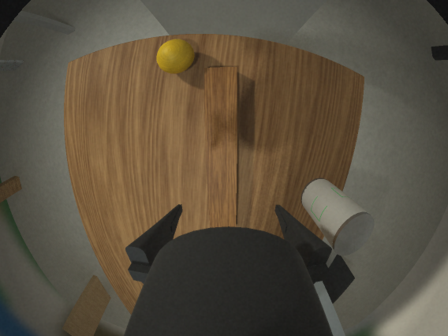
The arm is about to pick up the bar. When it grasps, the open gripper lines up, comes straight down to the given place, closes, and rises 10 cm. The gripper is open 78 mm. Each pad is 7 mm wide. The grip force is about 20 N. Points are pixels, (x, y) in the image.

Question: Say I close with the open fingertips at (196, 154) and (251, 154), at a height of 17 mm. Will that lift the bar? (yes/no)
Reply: yes
